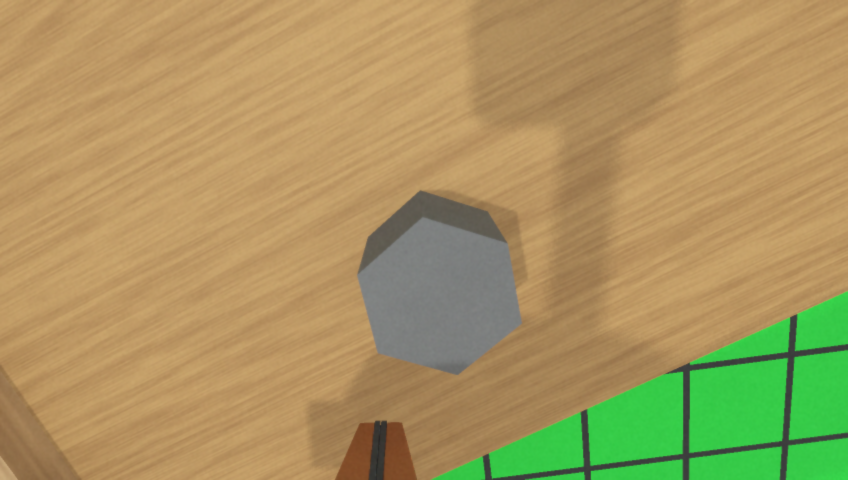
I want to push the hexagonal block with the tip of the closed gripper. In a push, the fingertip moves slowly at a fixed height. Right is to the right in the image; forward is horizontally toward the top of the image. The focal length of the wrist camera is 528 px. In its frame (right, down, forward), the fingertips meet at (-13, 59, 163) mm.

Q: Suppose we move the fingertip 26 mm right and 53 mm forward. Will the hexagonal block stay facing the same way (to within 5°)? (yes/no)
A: no
